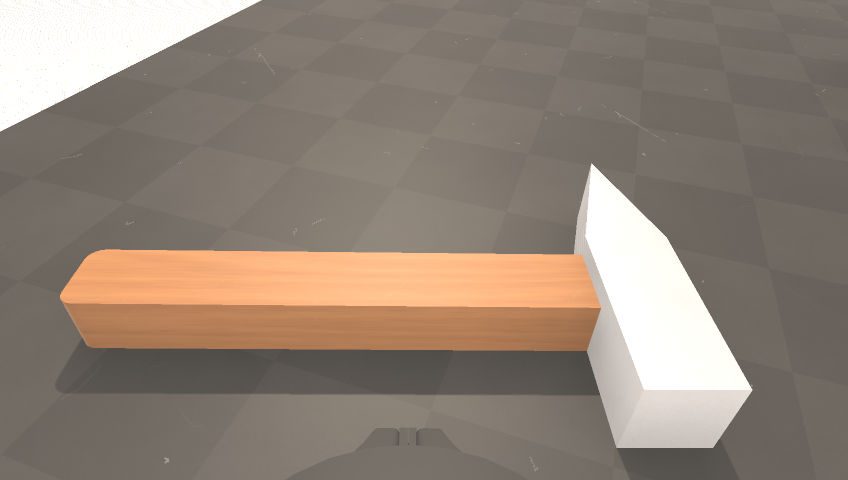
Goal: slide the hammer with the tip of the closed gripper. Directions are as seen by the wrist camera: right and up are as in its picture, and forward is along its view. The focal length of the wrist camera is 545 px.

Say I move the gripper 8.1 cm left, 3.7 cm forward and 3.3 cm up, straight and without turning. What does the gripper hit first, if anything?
The hammer

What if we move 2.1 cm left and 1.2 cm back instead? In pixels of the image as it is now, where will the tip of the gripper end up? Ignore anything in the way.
[313, 456]

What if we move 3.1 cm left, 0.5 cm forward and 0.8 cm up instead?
[286, 400]
